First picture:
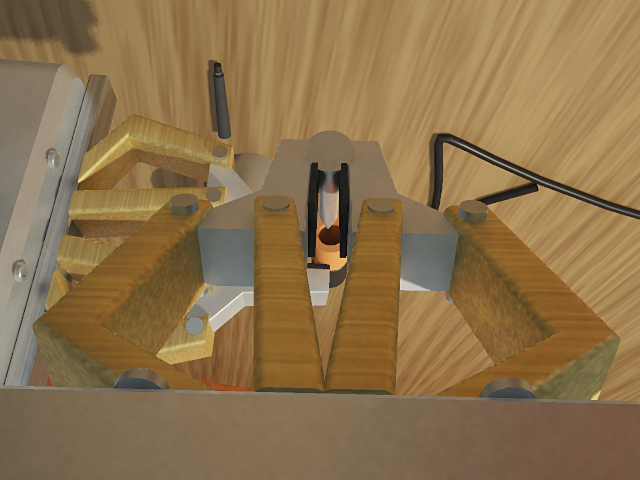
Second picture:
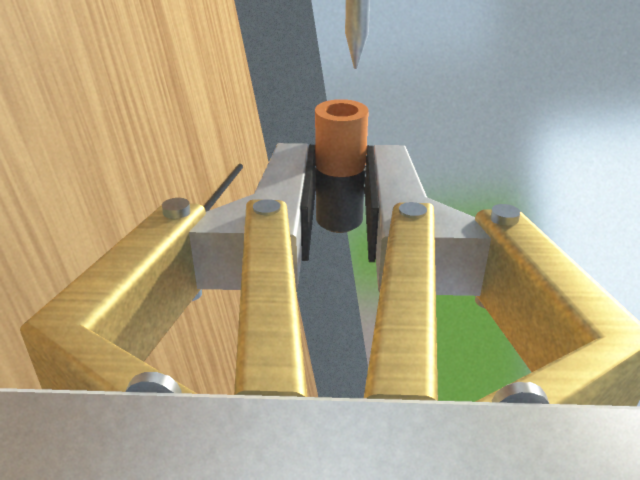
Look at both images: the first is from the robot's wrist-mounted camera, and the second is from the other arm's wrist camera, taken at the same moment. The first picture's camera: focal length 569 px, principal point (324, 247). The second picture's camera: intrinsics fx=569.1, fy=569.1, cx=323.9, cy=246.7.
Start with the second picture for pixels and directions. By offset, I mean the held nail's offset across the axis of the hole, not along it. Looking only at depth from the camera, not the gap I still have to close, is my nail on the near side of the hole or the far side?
It's on the near side.
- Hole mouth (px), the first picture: (330, 234)
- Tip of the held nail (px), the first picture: (328, 227)
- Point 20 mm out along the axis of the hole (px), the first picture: (331, 198)
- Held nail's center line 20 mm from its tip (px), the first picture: (328, 188)
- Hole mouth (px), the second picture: (341, 109)
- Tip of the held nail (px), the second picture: (355, 68)
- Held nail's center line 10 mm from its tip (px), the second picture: (357, 15)
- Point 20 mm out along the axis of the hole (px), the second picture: (344, 8)
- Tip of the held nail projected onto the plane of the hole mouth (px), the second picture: (354, 111)
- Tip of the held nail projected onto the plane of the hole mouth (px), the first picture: (327, 242)
